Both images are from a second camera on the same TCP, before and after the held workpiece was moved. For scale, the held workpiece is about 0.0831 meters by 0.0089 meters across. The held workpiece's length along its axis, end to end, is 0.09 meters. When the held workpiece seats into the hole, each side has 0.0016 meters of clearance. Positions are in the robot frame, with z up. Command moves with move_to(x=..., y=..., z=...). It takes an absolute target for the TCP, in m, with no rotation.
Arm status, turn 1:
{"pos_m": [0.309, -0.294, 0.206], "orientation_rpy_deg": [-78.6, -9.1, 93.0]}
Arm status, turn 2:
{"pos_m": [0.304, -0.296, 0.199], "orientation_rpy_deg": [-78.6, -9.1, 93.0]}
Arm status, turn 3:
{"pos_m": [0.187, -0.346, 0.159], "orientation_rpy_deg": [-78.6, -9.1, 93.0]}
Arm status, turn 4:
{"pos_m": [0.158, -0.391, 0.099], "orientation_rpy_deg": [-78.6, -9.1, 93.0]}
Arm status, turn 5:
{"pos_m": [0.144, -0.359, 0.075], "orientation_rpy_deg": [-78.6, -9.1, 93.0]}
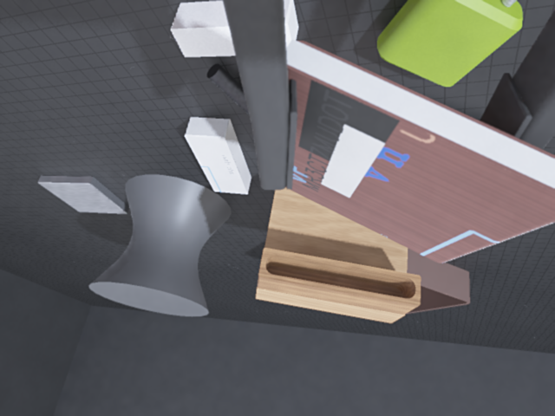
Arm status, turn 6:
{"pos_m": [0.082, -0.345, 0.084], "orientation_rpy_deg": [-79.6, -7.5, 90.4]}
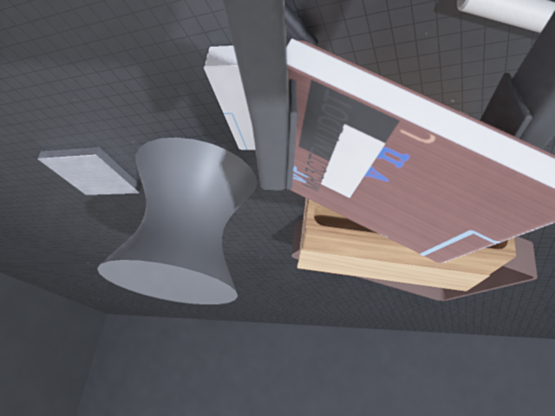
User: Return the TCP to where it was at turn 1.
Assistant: move_to(x=0.309, y=-0.294, z=0.206)
